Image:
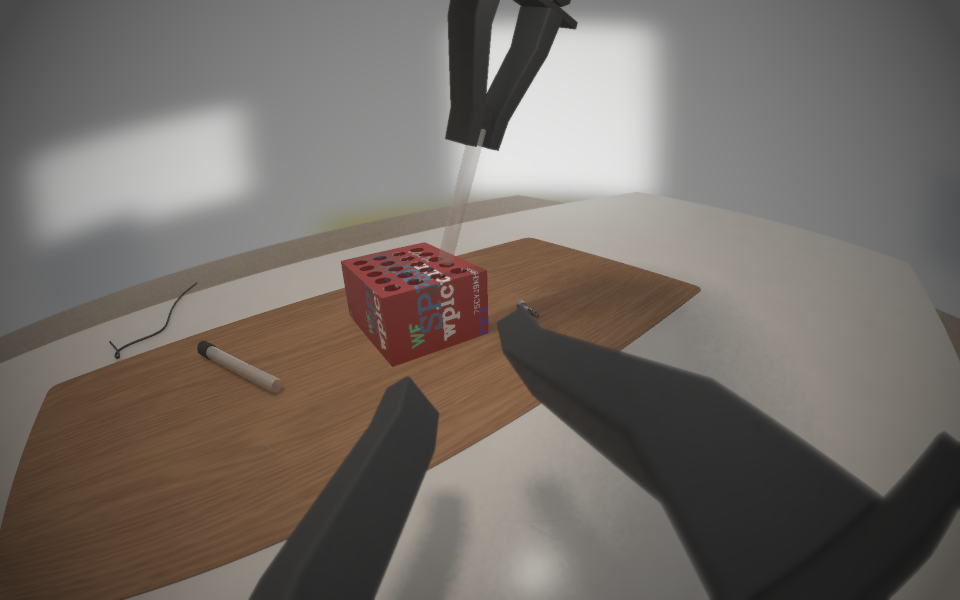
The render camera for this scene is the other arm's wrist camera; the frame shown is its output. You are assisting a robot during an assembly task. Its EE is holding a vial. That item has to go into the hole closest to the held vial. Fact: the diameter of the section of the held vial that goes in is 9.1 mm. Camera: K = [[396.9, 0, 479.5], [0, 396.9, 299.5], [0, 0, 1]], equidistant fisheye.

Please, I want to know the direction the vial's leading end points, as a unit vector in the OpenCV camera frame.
[-0.25, 0.87, 0.42]

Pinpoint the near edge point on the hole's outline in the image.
(437, 279)

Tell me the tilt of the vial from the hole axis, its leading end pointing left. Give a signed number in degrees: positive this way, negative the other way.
16

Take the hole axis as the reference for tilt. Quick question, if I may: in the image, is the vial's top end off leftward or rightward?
It is off 16° rightward.

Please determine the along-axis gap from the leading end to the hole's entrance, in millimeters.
8.8 mm

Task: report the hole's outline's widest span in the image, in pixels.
17 px

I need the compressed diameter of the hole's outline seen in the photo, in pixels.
6 px

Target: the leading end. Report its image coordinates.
(444, 262)

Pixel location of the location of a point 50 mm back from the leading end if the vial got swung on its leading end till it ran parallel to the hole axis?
(440, 181)

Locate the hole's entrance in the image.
(437, 276)

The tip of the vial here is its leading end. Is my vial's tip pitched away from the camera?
Yes.

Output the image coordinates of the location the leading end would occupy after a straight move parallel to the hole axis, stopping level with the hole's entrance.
(445, 275)

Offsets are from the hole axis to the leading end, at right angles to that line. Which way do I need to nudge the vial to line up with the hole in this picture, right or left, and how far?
Left, 5.2 mm

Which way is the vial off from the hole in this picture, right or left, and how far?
Right, 5.2 mm
